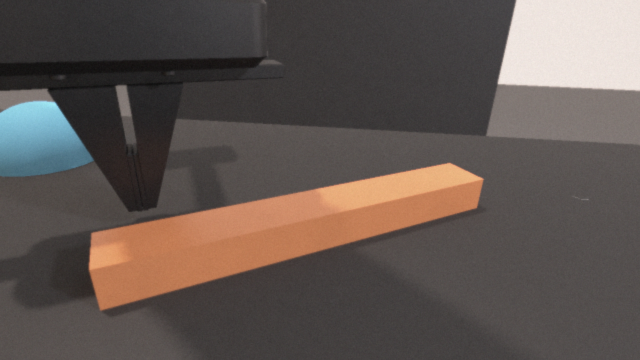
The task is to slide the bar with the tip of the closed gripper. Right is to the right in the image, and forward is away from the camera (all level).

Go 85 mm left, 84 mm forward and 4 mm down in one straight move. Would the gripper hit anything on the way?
Yes
